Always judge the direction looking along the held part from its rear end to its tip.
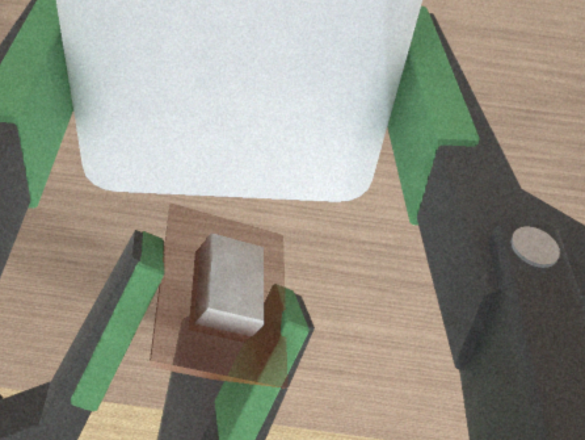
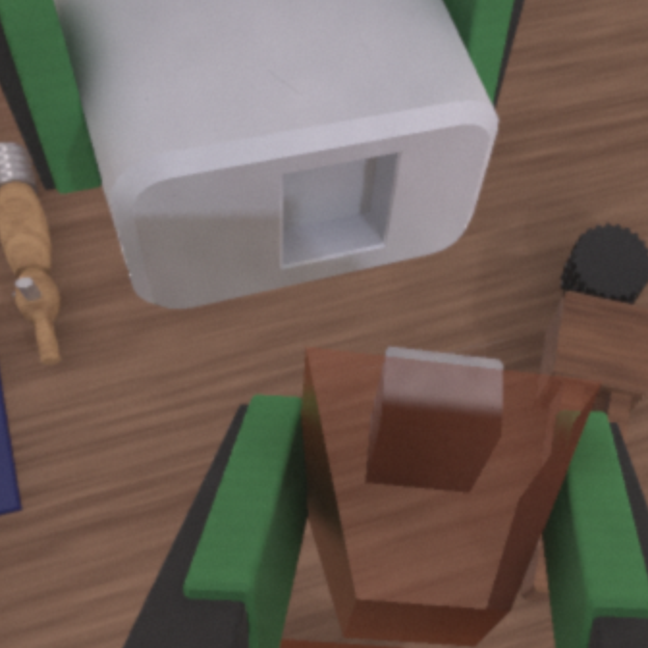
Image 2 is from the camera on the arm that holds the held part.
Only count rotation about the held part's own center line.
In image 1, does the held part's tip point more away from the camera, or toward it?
Toward
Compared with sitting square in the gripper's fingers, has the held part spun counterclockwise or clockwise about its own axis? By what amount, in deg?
Clockwise, 7.7°
